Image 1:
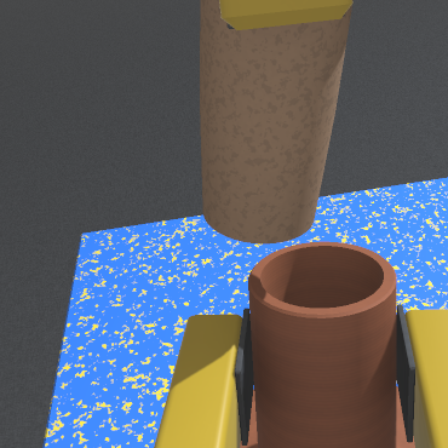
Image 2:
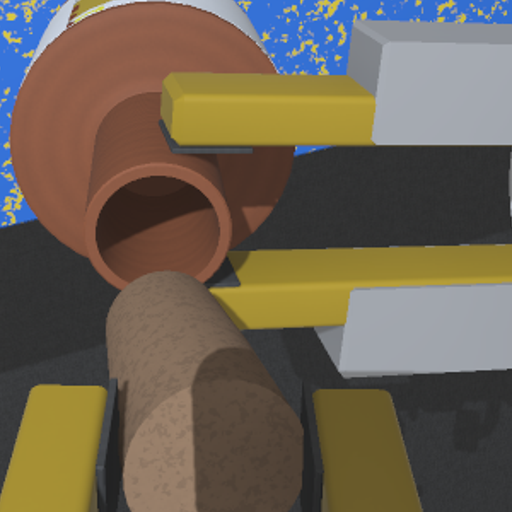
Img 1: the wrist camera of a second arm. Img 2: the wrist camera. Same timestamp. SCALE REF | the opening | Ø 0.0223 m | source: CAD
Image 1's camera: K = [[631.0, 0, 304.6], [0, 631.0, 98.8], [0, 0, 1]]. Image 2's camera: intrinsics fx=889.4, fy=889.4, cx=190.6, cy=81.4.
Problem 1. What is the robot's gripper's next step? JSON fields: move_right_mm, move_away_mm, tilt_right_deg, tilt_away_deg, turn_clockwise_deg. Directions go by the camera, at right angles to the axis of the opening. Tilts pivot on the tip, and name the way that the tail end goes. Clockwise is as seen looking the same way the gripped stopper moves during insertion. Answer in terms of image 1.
{"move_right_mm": 10.7, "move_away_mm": 0.8, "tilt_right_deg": -7, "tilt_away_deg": 8, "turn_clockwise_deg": 0}
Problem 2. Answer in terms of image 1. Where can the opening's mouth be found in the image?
x=322, y=274
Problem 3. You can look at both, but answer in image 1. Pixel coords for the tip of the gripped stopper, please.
x=259, y=211
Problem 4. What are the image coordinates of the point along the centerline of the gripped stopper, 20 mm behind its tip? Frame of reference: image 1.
x=268, y=105
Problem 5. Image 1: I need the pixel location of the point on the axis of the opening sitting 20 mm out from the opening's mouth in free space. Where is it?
x=318, y=169
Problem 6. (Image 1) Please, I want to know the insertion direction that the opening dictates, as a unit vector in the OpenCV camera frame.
[0.03, 0.97, 0.23]
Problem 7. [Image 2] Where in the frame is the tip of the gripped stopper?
x=163, y=325
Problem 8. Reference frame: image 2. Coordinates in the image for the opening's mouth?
x=157, y=233
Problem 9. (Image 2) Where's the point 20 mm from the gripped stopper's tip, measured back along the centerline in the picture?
x=185, y=383
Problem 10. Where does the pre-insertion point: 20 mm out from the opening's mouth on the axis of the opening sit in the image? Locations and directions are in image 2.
x=160, y=290
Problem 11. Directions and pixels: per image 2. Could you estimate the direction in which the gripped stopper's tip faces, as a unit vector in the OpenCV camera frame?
[-0.19, -0.16, 0.97]
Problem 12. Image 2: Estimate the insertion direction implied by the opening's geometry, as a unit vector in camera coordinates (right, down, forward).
[-0.06, -0.29, 0.96]
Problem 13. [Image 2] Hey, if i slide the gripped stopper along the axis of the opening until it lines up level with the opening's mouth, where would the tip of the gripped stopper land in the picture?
x=161, y=286
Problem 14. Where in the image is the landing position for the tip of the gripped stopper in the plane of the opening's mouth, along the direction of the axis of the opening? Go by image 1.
x=262, y=279
